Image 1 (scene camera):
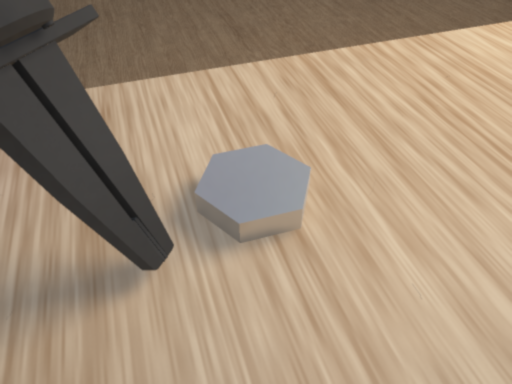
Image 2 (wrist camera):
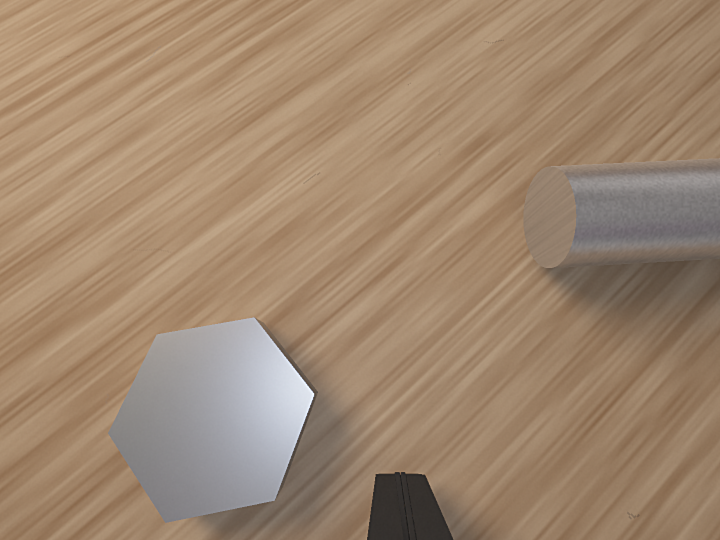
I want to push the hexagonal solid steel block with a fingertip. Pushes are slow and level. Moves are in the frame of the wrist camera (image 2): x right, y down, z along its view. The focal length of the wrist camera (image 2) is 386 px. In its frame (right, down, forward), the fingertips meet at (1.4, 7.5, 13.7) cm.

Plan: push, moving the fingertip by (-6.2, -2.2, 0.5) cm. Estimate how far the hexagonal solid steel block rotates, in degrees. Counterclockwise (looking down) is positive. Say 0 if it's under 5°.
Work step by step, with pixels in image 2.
The push goes from (399, 482) to (228, 414).
In image 2, it goes mostly left.
The center of mass is at (220, 411).
The push's line passes through the center of mass.
Pushing left, through the center of mass, slides it with almost no turn.
Answer: 0

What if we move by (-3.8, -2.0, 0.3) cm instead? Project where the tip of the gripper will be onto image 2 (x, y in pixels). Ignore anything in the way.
(293, 422)

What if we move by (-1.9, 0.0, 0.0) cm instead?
(346, 482)
